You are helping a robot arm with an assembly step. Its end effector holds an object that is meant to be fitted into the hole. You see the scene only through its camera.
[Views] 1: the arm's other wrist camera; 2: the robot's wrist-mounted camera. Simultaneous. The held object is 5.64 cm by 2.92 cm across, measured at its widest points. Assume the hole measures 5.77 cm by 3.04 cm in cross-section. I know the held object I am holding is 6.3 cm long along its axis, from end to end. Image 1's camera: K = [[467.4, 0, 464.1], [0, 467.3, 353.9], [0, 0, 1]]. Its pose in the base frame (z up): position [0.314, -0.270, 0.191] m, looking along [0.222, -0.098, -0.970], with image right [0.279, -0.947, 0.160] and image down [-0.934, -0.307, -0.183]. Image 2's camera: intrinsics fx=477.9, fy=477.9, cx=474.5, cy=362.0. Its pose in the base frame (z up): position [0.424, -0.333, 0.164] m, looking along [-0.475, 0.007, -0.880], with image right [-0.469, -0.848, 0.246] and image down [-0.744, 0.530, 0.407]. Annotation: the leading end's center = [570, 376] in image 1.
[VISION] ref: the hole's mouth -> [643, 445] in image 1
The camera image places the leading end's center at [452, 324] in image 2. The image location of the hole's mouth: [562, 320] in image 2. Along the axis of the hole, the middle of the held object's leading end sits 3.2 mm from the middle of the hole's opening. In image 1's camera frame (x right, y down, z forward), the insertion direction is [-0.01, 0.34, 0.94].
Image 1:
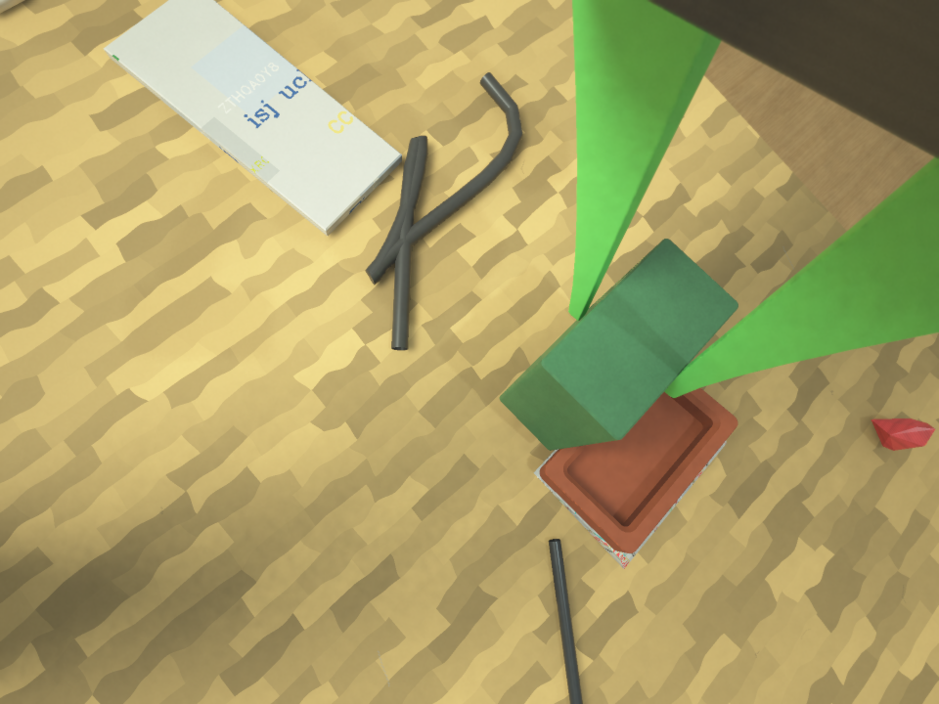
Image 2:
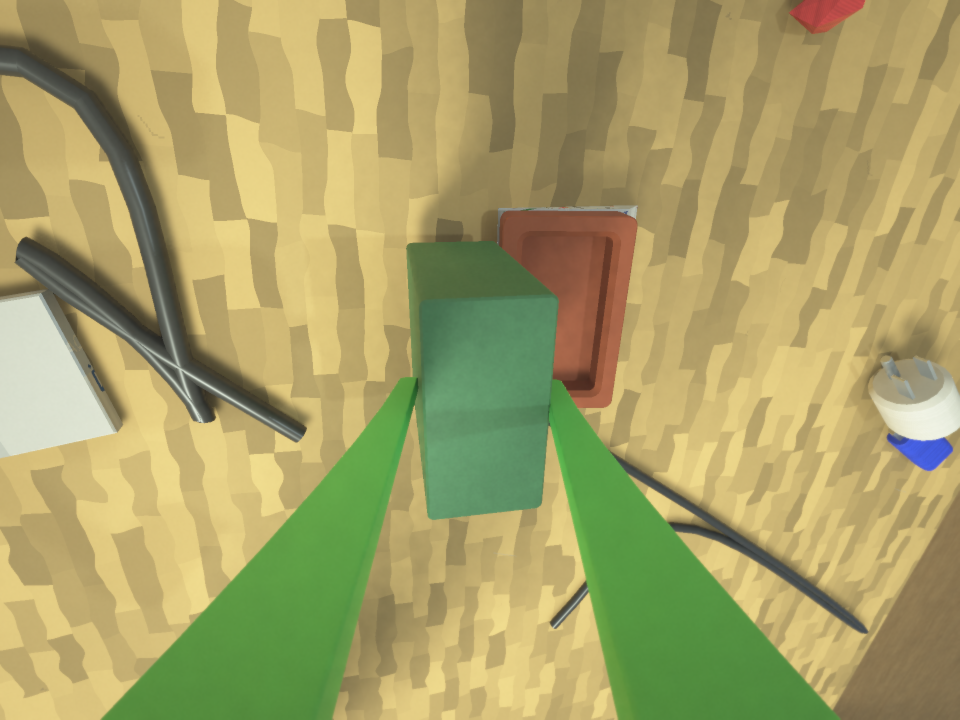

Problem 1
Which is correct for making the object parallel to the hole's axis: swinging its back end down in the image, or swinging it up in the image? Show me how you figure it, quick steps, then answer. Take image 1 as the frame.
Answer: Leading end at [570, 376]
50 mm back along its center line: [624, 344]
If it were straight, that would be at [606, 329]
The difference has a component of 14.7 px down in the image
At about 3.07 px/mm, that's 14.7 / 3.07 = 4.8 mm
Its back end leans asin(4.8 / 50) = 6° that way, so its leading end points up in the image
Answer: Up
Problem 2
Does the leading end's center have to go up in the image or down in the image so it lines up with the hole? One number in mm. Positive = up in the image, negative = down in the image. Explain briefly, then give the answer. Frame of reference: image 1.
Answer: Leading end at [570, 376], hole at [643, 445]
Gap along the axis ≈ 3.2 mm
Pushed straight in, it lands at [568, 379]
Its miss has a component of 66.4 px up in the image
Scale that way ≈ 2.45 px/mm
Offset = 66.4 / 2.45 = 27.1 mm
Answer: -27.1
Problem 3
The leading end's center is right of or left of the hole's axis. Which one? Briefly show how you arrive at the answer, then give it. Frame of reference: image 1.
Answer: Leading end at [570, 376], hole at [643, 445]
Gap along the axis ≈ 3.2 mm
Pushed straight in, it lands at [568, 379]
Its miss has a component of 67.5 px left
Scale that way ≈ 2.48 px/mm
Offset = 67.5 / 2.48 = 27.2 mm
Answer: Left
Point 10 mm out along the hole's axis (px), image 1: [653, 441]
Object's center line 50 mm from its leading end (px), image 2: [478, 392]
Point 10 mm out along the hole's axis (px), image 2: [568, 331]
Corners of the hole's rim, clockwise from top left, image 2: [523, 237], [615, 237], [595, 392], [515, 393]
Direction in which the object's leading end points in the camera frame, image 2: [-0.17, -0.41, 0.90]
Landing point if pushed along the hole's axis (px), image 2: [452, 321]
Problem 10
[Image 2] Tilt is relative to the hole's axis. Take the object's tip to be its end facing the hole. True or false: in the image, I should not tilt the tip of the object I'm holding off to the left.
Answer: True
